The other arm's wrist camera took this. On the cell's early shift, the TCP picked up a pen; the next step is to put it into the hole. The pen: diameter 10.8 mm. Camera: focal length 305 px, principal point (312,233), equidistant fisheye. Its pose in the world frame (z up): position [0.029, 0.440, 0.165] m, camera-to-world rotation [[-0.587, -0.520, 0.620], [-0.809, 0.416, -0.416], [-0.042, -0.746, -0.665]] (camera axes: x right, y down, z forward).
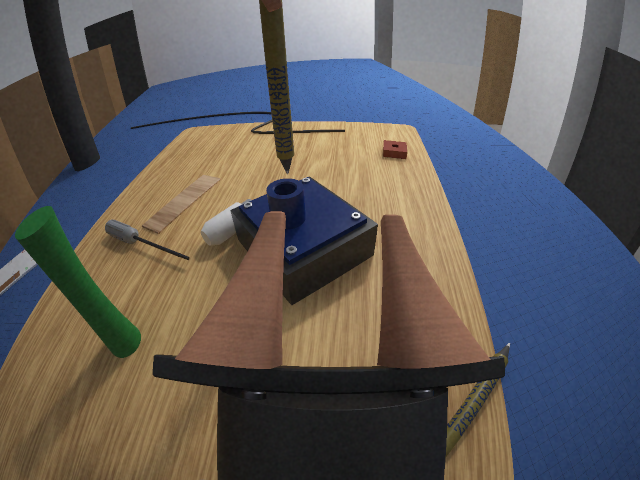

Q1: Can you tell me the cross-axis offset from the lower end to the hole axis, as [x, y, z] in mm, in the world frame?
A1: [-1.2, 3.8, 0.0]
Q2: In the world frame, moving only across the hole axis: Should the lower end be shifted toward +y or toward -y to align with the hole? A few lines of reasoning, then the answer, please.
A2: Move to the right ≈ -2.7 mm, along [-0.48, -0.88, 0.00]
Move further from the camera ≈ -2.9 mm, along [0.88, -0.48, 0.00]
y: -2.7 × -0.88 + -2.9 × -0.48 = 3.8 mm
So: +y
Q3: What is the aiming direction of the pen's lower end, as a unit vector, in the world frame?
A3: [0.08, -0.05, -0.99]
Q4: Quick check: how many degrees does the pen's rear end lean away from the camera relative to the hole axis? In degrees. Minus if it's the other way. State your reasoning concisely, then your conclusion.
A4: Lower end at (287,173)
50 mm back along its center line: (279,100)
If it were straight, that would be at (280,97)
The difference has a component of 2.4 px nearer to the camera
At about 0.49 px/mm, that's 2.4 / 0.49 = 4.9 mm
Its rear end leans asin(4.9 / 50) = 6° that way, so its lower end points further from the camera
So: -6
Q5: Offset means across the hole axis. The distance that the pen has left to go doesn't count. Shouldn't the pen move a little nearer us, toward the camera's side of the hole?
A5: Yes
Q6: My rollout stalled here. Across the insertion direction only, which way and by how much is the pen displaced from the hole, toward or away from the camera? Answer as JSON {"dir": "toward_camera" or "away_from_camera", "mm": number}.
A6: {"dir": "away_from_camera", "mm": 2.9}
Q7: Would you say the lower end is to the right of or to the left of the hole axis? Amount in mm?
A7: Right, 2.7 mm
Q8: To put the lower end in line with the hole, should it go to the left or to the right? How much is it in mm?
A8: Left, 2.7 mm
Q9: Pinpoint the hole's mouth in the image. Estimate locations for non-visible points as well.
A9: (284,188)
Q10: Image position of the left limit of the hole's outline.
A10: (273,189)
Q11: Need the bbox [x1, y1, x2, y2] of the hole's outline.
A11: [274, 182, 295, 194]
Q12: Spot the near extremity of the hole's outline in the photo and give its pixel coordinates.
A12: (285,194)
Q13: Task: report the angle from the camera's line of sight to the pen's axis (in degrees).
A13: 54°
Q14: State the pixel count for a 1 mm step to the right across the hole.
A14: 1.6
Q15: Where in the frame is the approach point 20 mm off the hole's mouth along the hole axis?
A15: (281,160)
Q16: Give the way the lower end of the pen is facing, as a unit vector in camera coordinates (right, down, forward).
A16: [0.04, 0.68, 0.74]
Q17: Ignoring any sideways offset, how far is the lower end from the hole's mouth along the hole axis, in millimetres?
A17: 8.5 mm
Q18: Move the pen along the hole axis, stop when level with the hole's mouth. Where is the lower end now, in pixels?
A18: (288,185)
